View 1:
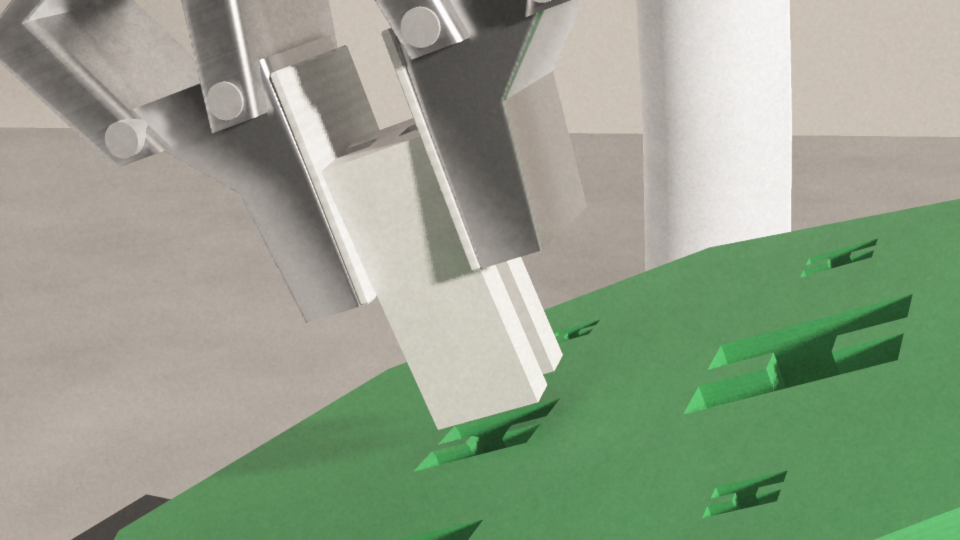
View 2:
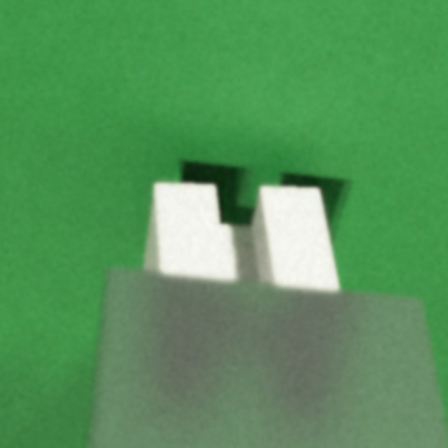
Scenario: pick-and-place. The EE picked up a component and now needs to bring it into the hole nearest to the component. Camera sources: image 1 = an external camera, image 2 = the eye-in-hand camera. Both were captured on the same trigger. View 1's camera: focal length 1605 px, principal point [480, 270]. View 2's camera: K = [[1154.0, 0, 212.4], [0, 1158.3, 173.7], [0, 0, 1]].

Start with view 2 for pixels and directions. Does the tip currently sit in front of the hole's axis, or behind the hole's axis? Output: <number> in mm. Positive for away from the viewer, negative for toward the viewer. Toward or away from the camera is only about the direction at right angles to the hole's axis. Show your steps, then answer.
View 2: tip at [225, 241], hole at [251, 229]
View 1: tip at [501, 391], hole at [488, 433]
Let g be the gap along the axis, d the offset away from view 2's camera, and s the offset to the right in view 2
s ≈ -2.3 mm
In view 2 it looks 1.1 mm out along the axis: 0.74 g + 0.68 d + 0.01 s = 1.1
In view 1 it looks 3.4 mm across the axis (right is positive): -0.96 d - 0.27 s = 3.4
Solving: g = 4.2 mm, d = -2.9 mm
Answer: -2.9
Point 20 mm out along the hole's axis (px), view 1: [432, 288]
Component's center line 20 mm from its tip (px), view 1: [439, 251]
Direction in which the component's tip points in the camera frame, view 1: [0.39, 0.89, 0.25]
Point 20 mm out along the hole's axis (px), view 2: [253, 412]
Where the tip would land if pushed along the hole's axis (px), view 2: [226, 207]
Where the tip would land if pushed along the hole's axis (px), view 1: [512, 421]

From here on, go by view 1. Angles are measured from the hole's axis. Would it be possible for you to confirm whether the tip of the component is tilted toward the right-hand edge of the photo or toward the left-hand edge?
It is tilted toward the right-hand edge.

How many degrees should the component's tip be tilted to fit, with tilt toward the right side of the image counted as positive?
-3°
